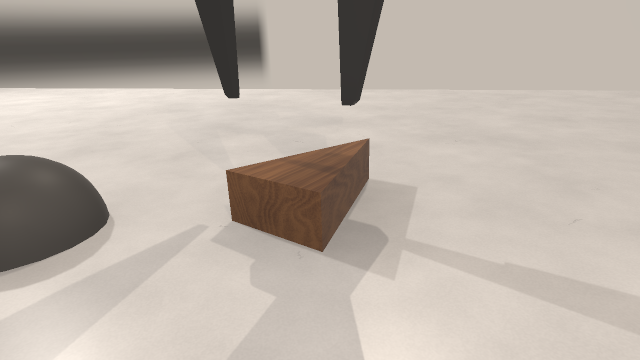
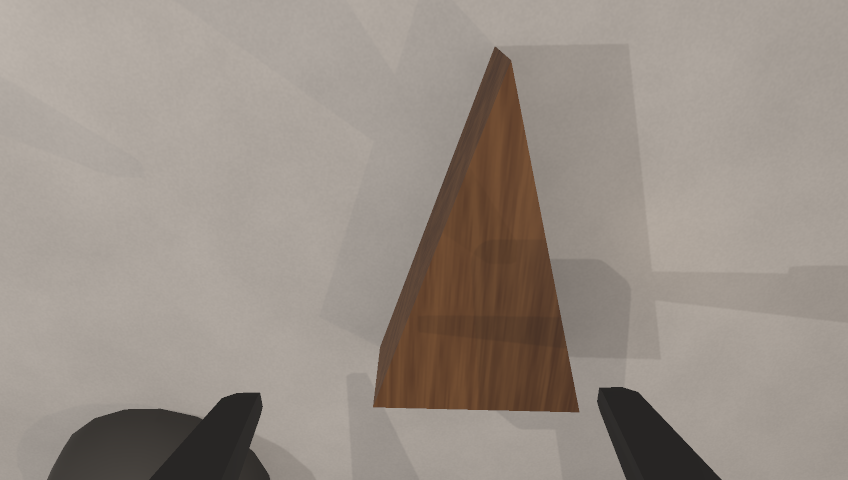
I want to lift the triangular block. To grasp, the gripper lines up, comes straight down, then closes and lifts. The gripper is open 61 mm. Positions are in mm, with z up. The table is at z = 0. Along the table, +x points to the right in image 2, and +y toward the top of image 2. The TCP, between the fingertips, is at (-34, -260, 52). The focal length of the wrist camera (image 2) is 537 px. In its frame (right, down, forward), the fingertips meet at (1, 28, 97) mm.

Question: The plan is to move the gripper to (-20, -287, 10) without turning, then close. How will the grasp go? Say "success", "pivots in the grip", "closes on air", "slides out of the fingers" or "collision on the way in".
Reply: success
